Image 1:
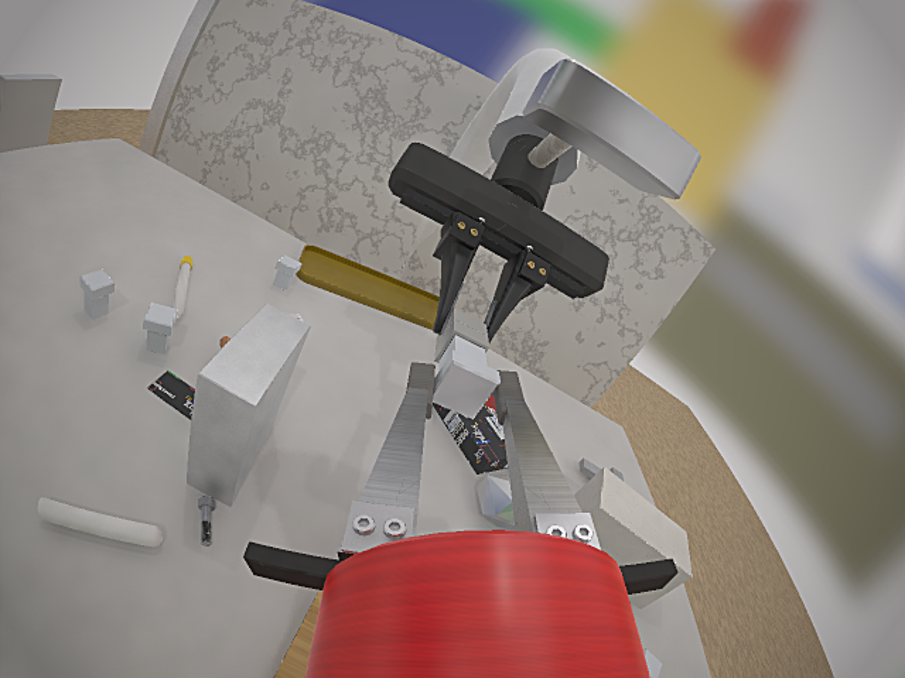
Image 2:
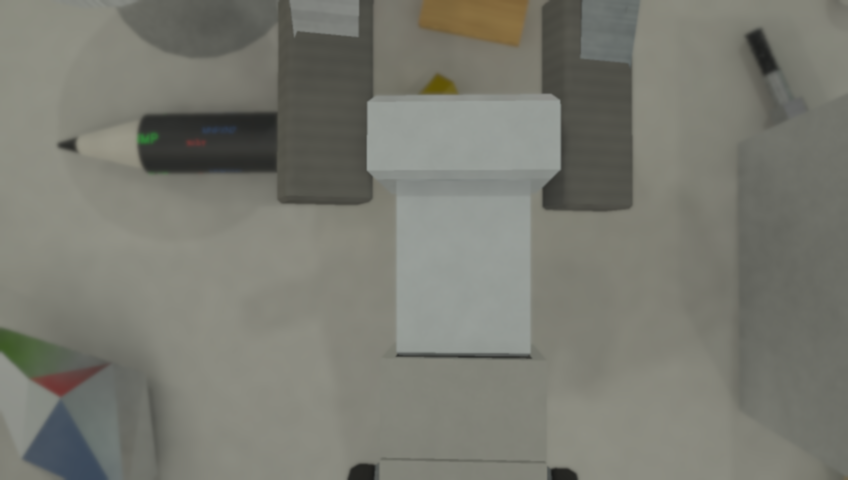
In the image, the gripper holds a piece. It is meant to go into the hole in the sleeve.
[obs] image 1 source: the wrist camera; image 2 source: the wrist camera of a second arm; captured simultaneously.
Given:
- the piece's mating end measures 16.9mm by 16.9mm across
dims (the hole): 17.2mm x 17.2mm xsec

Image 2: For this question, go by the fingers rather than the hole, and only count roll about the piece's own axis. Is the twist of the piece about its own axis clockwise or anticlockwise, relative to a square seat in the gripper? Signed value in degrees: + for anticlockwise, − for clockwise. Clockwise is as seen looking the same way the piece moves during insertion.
-22.4

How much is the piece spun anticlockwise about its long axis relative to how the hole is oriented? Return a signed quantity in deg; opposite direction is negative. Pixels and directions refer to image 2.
0.0

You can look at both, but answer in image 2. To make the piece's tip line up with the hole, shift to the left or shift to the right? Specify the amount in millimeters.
0.0 mm

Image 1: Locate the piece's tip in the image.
(461, 354)

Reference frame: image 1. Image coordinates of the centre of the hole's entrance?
(461, 354)

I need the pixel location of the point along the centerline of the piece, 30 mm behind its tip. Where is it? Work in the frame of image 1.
(463, 389)

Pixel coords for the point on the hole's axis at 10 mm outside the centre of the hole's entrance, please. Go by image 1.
(462, 364)

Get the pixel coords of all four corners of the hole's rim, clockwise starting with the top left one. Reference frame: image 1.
(455, 333), (485, 348), (468, 373), (438, 360)

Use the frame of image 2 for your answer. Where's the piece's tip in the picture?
(463, 348)

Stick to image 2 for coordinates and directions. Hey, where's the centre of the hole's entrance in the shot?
(463, 350)

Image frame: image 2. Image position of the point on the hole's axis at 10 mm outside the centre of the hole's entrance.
(464, 276)

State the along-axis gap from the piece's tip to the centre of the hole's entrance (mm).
0.2 mm

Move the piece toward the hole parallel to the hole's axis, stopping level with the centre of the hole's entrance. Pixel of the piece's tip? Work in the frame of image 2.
(463, 350)

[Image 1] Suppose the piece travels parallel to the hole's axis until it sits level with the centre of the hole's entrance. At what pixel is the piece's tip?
(461, 354)

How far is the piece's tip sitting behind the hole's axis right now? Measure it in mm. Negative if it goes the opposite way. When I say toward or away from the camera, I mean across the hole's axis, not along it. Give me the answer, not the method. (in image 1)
0.0
